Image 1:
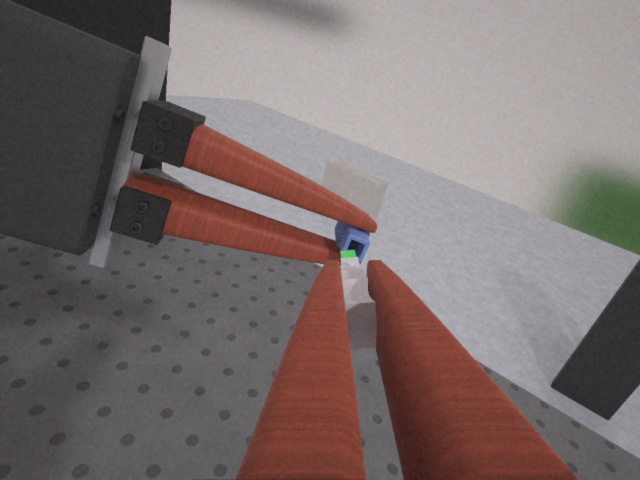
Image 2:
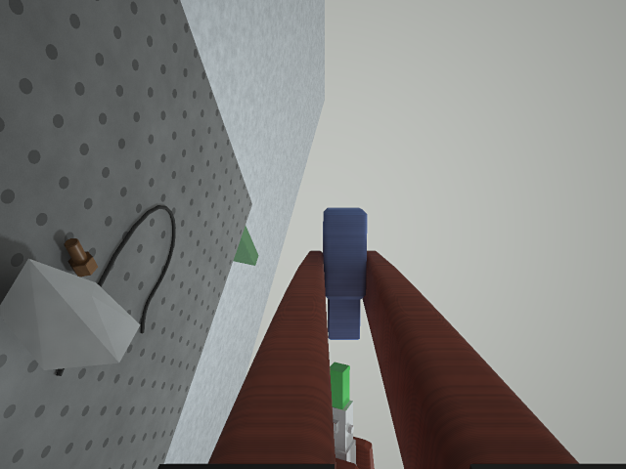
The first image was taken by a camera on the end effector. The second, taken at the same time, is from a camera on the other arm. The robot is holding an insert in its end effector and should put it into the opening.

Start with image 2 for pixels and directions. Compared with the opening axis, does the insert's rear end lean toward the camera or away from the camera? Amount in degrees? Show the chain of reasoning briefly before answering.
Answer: Tip at (338, 367)
20 mm back along its center line: (337, 429)
If it were straight, that would be at (337, 429)
The difference has a component of 0.0 px toward the camera
At about 2.14 px/mm, that's 0.0 / 2.14 = 0.0 mm
Its rear end leans asin(0.0 / 20) = 0° that way
Final answer: 0 degrees
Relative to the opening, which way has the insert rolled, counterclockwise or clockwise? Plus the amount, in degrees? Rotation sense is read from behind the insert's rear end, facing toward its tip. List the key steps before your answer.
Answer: Across its tip, its midline runs from (330, 365) to (346, 369)
Matched to the opening, that would run from (329, 367) to (347, 367)
So it's rolled about 28° counterclockwise
Final answer: Counterclockwise, 28 degrees
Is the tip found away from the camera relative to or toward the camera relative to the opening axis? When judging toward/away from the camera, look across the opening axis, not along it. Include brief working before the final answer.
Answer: Image 2: tip at (338, 367), opening at (343, 334)
Image 1: tip at (348, 256), opening at (355, 248)
Let g be the gap along the axis, d the offset away from image 2's camera, and s the offset to the right in image 2
s ≈ -1.3 mm
In image 2 it looks 9.5 mm out along the axis: 0.92 g - 0.38 d = 9.5
In image 1 it looks -3.4 mm across the axis (right is positive): 0.84 d + 0.54 s = -3.4
Solving: g = 9.0 mm, d = -3.2 mm
Final answer: Toward
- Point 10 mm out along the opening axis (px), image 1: (357, 257)
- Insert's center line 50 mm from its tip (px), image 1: (360, 324)
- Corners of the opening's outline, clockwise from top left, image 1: (351, 239), (365, 244), (359, 257), (345, 252)
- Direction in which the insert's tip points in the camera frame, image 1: [0.01, -0.28, 0.96]
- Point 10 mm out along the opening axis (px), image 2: (342, 365)
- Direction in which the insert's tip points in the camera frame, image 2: [0.00, -0.99, -0.12]
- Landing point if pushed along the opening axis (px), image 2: (338, 338)
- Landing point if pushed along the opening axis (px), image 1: (346, 249)
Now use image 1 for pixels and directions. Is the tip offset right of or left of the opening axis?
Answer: Left
